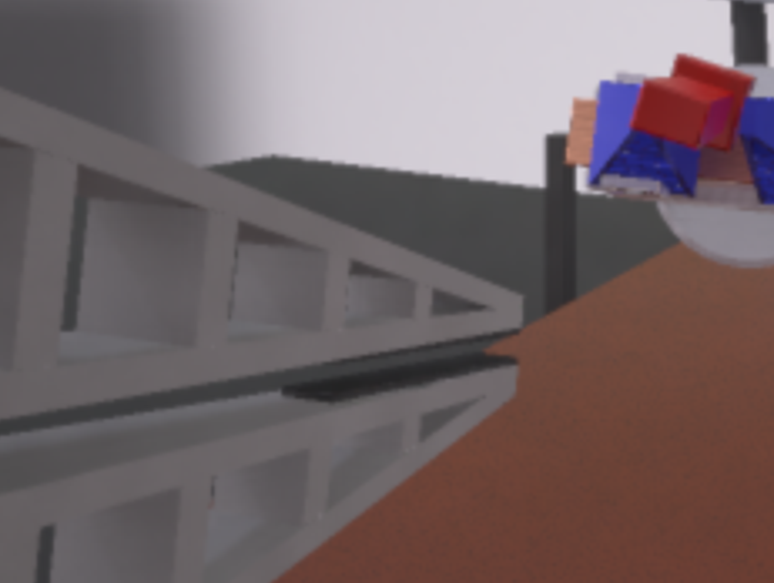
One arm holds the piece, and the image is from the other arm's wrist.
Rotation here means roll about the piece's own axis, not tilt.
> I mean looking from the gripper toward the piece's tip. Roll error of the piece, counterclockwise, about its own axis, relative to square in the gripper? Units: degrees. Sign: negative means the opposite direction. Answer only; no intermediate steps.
12
